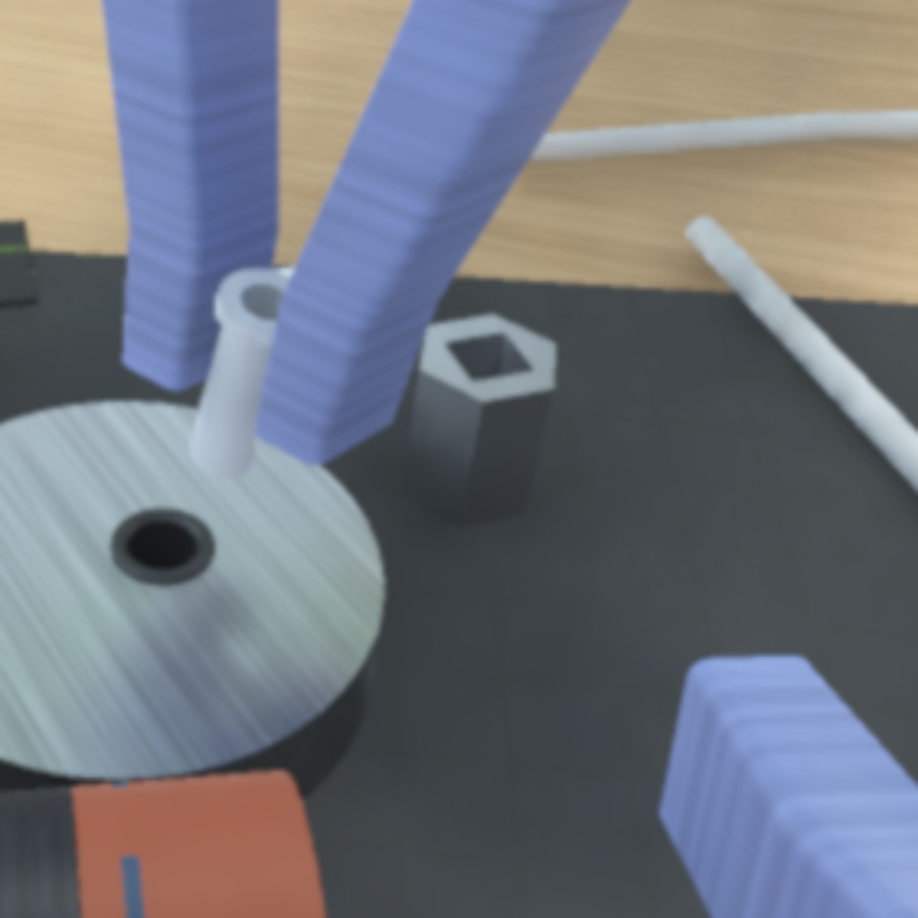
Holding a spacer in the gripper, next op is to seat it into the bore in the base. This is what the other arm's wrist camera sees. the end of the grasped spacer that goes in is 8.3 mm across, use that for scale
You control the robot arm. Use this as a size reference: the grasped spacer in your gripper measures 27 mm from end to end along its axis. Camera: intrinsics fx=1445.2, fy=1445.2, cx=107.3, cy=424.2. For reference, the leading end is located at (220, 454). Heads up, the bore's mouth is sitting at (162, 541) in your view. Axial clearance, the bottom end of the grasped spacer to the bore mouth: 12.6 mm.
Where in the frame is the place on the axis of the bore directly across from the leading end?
(163, 469)

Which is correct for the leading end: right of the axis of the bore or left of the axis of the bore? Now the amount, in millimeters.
right, 7.3 mm

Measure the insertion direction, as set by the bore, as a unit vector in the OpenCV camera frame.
[0.02, 0.77, 0.64]

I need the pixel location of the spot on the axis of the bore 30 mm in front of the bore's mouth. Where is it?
(164, 360)

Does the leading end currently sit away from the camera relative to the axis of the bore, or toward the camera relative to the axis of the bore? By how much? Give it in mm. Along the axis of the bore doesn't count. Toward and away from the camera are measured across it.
away, 3.4 mm

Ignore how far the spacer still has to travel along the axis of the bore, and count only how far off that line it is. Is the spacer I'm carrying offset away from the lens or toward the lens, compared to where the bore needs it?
It's offset away from the lens.

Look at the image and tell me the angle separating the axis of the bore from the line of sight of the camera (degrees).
46°

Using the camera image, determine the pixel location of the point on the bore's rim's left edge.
(127, 540)

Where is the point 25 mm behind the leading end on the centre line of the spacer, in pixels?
(263, 313)

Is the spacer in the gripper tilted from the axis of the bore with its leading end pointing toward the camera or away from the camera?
away

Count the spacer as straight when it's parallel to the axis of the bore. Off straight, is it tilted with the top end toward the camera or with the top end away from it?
Top toward

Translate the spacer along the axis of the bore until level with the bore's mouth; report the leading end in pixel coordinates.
(217, 525)

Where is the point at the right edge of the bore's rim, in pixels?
(198, 542)

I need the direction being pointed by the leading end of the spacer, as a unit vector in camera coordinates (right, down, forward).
[-0.14, 0.66, 0.73]
